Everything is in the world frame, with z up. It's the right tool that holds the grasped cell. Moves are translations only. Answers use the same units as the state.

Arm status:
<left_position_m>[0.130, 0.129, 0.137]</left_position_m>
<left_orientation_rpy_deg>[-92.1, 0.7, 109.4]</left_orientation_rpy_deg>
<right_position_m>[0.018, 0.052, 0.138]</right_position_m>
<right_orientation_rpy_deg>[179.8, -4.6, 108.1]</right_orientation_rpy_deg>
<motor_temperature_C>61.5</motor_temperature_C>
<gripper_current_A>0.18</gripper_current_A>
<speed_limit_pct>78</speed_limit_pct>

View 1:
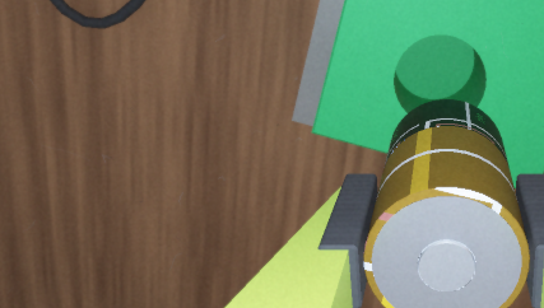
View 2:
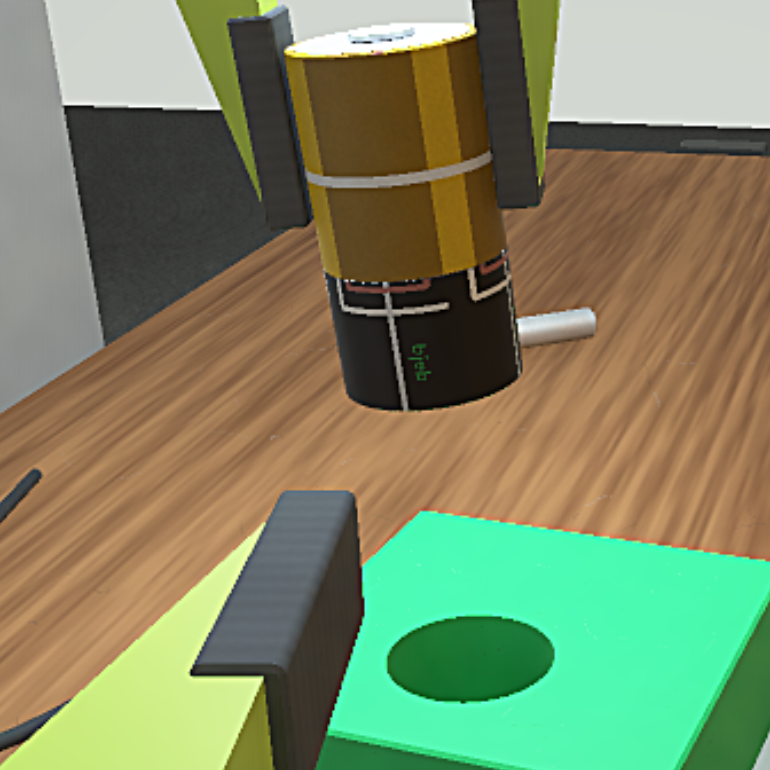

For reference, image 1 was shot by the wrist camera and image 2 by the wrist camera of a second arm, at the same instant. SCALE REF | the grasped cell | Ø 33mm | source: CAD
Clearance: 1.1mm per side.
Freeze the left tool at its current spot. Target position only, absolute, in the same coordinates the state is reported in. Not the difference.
[0.130, 0.129, 0.137]

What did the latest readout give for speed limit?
78%
